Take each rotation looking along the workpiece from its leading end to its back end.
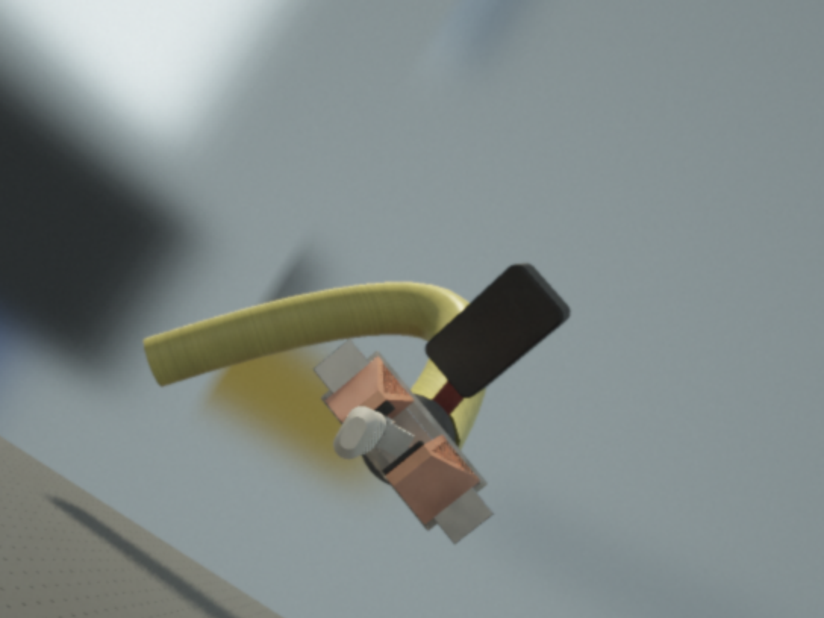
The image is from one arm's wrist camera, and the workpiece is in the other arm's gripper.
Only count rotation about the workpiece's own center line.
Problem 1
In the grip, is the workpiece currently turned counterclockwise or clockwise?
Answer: counterclockwise
